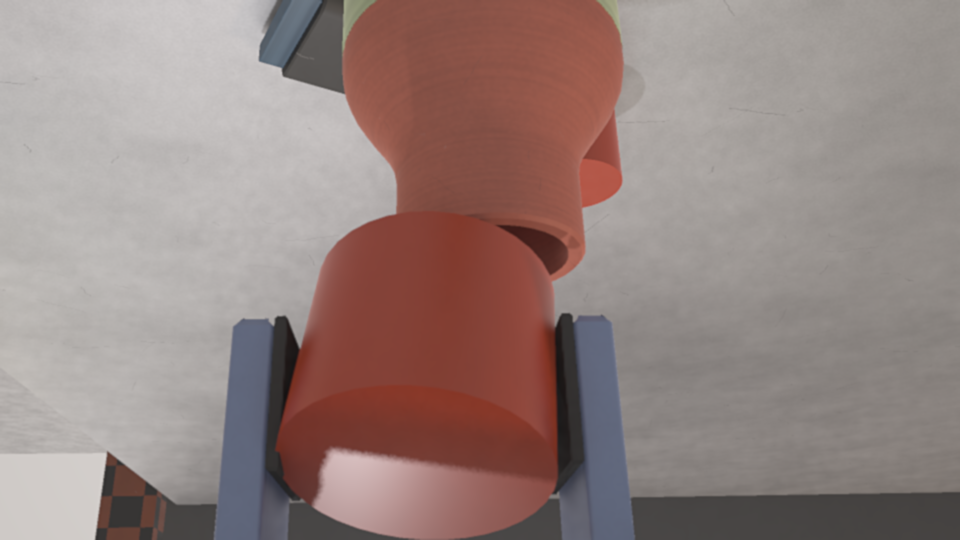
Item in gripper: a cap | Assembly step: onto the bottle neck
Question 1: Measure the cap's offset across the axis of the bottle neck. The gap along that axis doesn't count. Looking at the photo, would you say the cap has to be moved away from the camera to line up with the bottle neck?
Yes

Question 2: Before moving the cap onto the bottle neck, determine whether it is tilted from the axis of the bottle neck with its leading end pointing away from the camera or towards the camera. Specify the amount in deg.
21° away
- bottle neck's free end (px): (490, 259)
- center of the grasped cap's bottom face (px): (436, 298)
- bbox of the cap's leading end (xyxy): [318, 209, 553, 371]
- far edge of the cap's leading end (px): (437, 371)
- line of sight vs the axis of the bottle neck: 66°
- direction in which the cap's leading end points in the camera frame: [0.05, -0.71, 0.71]
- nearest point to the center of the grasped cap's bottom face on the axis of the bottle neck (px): (493, 311)
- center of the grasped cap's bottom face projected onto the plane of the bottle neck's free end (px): (435, 244)
